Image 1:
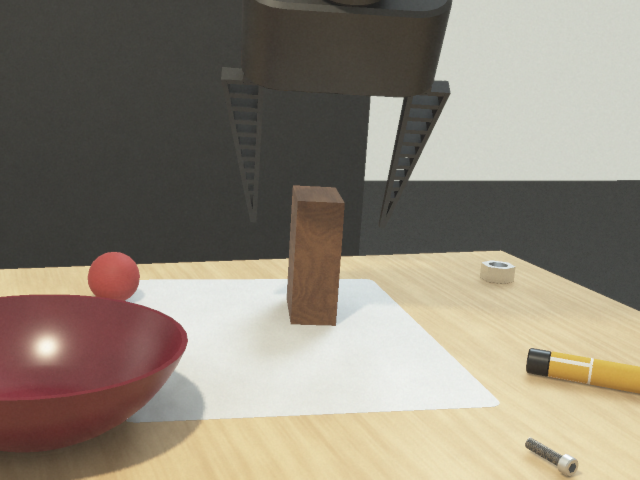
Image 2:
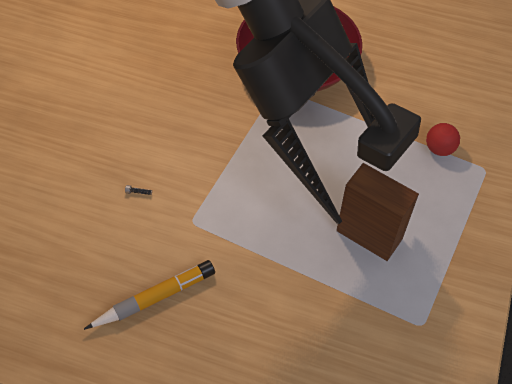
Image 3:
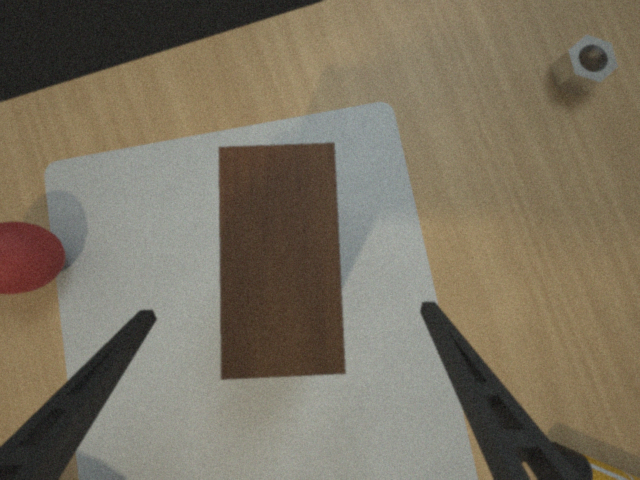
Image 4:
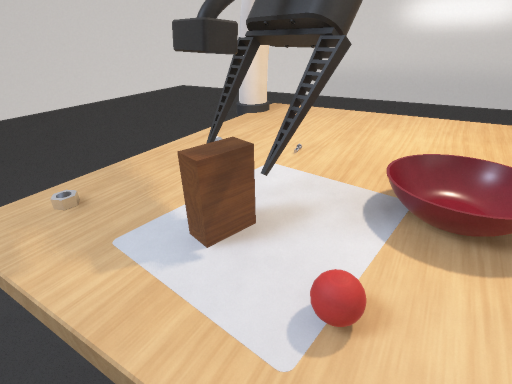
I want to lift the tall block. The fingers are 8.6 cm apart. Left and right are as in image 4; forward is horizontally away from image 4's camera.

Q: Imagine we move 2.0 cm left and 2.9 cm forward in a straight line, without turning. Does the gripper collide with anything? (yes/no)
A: yes
